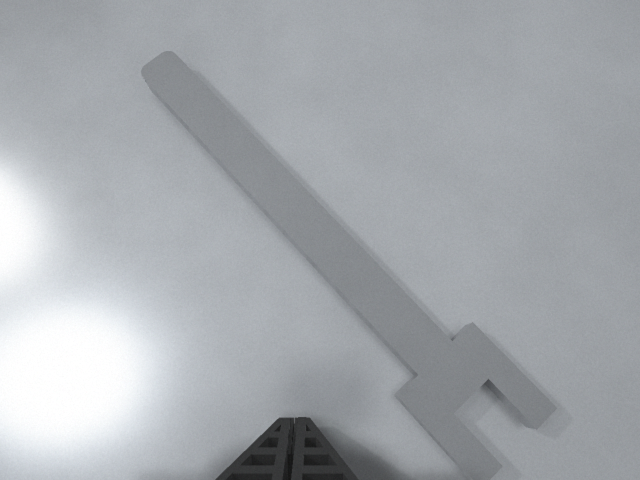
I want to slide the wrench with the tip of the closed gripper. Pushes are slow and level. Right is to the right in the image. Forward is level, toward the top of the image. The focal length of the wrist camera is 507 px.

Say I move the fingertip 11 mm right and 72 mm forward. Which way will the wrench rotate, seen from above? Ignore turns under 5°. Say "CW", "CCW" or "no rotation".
no rotation
